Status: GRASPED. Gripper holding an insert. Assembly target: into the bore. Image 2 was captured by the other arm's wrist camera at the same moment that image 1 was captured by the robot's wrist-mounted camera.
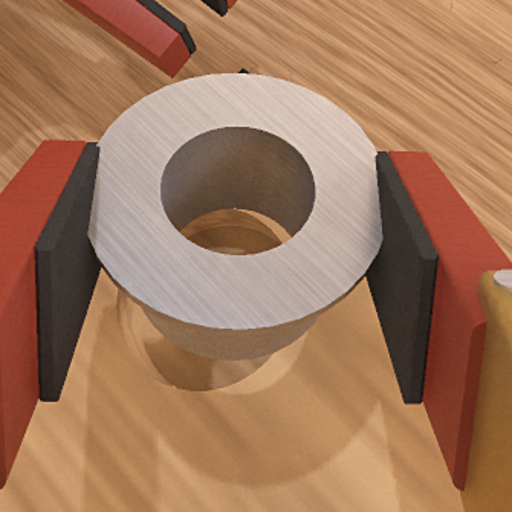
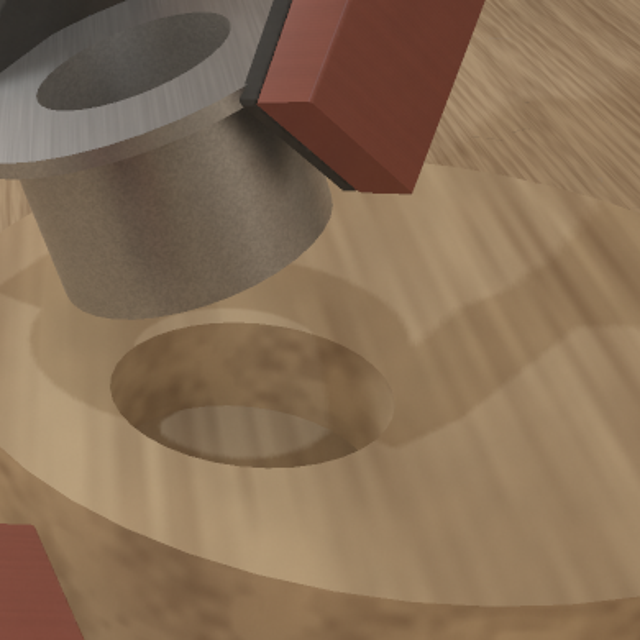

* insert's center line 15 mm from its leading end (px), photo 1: (236, 220)
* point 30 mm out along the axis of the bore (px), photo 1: (154, 255)
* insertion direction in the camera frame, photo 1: [0.17, 0.40, 0.90]
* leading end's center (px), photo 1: (233, 266)
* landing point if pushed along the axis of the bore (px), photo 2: (185, 362)
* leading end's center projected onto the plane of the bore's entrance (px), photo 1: (256, 288)
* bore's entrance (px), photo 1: (204, 294)
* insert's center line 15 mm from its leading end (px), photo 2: (157, 133)
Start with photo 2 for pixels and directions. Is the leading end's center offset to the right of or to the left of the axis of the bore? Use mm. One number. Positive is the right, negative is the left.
-8.7
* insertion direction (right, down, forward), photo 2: [0.01, 0.83, 0.56]
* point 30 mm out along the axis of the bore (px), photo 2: (274, 168)
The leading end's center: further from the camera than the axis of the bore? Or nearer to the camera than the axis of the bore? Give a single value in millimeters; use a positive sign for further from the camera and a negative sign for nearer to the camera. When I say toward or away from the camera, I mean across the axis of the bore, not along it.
5.5
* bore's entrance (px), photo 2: (250, 389)
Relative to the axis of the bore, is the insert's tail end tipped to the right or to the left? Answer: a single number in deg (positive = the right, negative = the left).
-21
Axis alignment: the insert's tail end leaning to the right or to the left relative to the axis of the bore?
left
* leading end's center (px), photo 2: (194, 240)
